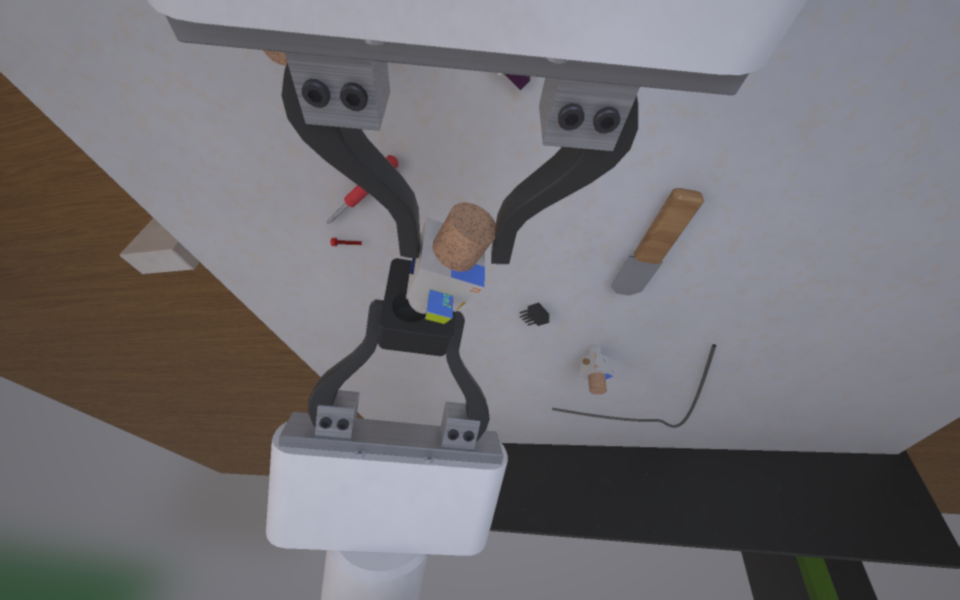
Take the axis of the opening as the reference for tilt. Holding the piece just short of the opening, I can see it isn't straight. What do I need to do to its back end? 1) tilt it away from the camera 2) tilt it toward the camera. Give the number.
2
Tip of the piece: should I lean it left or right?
Right.
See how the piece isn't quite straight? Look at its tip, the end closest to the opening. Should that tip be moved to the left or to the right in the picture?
Right
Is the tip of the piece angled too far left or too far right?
Too far left
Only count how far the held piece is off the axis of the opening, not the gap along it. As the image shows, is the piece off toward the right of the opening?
Yes
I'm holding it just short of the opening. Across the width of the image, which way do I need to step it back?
To the left.
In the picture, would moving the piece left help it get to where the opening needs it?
Yes
